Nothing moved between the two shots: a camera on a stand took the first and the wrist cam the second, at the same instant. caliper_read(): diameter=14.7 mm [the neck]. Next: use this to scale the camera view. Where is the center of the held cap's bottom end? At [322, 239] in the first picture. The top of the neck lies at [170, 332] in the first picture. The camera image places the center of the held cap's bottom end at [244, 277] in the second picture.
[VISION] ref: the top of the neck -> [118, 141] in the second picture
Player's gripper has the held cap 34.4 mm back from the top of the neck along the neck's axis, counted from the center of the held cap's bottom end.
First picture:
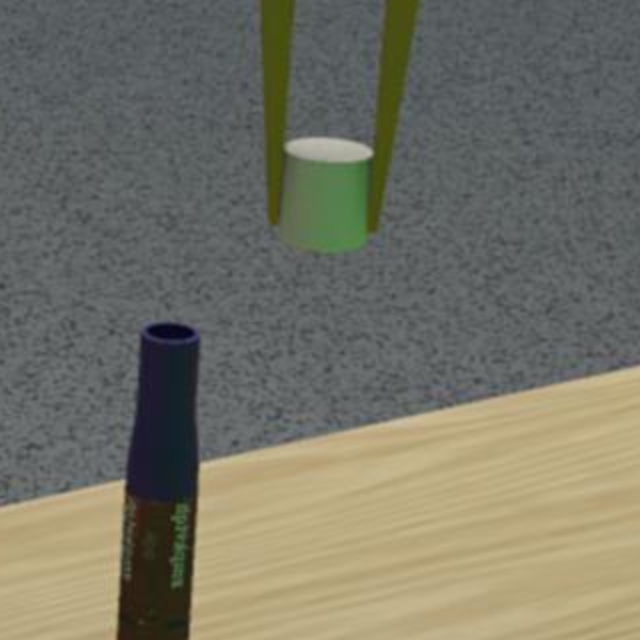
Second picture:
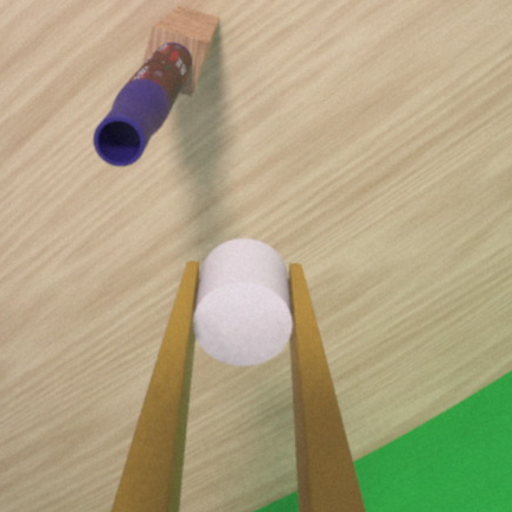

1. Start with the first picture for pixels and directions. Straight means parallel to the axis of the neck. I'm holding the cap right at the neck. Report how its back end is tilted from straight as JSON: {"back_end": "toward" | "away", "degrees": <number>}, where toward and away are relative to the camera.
{"back_end": "away", "degrees": 2}

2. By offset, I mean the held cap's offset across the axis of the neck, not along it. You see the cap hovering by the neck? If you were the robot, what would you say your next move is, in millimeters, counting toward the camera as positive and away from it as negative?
-23 mm

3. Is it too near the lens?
Yes

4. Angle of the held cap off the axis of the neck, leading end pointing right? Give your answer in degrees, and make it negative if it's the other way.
0
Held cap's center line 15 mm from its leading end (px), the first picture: [326, 176]
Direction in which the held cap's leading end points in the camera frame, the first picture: [-0.05, 0.96, 0.26]
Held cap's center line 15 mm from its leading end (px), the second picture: [243, 310]
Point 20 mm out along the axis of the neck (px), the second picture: [102, 166]
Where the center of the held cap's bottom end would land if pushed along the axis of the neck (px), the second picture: [245, 216]
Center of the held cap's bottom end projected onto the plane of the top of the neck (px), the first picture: [311, 378]
